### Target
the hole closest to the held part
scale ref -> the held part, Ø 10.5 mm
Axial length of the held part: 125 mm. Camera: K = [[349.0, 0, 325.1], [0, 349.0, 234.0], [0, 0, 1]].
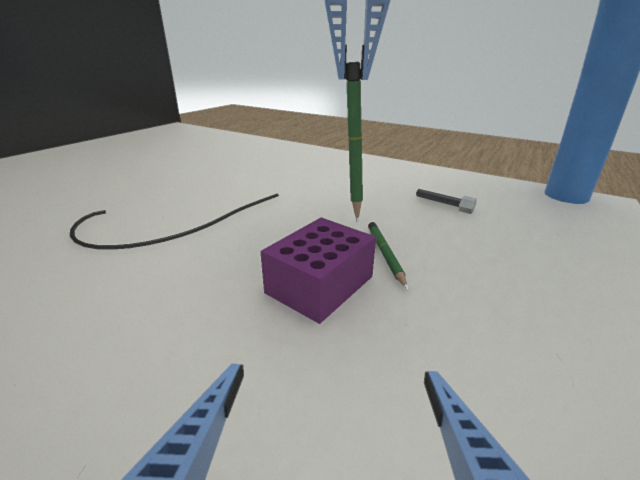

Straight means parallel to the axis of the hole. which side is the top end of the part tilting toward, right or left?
left
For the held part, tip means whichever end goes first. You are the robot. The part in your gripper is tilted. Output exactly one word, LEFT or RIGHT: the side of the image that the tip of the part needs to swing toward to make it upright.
LEFT
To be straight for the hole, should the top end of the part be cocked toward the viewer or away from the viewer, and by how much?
Toward the viewer, 3°
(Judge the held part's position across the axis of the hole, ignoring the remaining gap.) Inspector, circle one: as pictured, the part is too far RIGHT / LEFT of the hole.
Right
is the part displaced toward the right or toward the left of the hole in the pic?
toward the right
